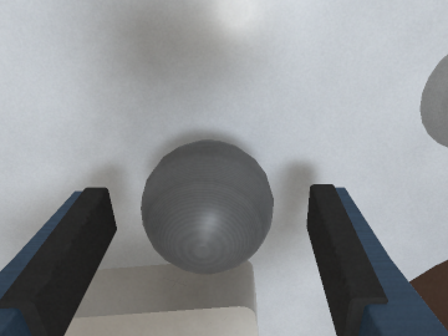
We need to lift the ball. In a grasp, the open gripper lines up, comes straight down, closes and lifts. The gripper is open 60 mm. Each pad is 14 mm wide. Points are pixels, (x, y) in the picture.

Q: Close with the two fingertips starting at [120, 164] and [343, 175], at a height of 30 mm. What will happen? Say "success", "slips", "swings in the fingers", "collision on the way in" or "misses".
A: slips
